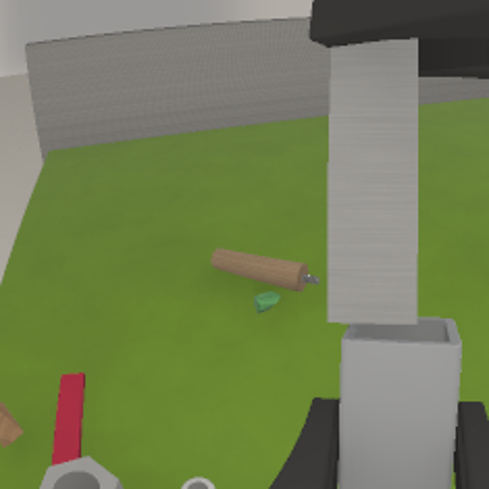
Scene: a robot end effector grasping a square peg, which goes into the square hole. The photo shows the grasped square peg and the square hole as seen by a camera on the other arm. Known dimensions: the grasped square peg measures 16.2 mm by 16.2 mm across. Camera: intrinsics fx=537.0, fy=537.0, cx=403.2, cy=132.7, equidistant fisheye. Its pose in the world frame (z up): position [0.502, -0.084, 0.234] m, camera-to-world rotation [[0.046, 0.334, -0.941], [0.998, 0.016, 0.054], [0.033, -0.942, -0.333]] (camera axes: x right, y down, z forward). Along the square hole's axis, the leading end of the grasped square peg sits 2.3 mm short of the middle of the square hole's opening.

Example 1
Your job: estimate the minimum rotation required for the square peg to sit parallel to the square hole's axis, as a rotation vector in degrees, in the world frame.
[-2, 1, -1]
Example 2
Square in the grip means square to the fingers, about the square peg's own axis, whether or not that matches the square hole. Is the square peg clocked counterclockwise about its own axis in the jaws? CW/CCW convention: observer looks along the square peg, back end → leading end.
Yes
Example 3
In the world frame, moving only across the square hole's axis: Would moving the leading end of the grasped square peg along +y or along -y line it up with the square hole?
+y
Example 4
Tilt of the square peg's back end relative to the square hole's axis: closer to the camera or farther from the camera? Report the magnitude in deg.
0°
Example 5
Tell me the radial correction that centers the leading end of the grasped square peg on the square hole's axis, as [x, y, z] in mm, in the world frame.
[1.5, 5.5, 0.5]
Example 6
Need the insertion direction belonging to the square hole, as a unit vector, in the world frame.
[0.43, -0.04, -0.90]
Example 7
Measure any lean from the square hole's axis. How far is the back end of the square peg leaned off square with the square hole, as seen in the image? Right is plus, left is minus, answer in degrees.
-2°
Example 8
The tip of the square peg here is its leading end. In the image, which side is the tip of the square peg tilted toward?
Right
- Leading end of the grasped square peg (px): [375, 314]
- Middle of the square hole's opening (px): [402, 328]
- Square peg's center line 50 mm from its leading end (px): [377, 61]
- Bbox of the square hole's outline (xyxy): [353, 315, 450, 342]
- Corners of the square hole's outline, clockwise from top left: [362, 315], [445, 319], [450, 342], [353, 337]
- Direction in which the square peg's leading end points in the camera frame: [-0.01, 0.99, -0.11]
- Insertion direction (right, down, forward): [-0.05, 0.99, -0.11]
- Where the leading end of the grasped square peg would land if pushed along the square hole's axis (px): [374, 325]
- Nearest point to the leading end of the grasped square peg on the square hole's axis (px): [403, 317]
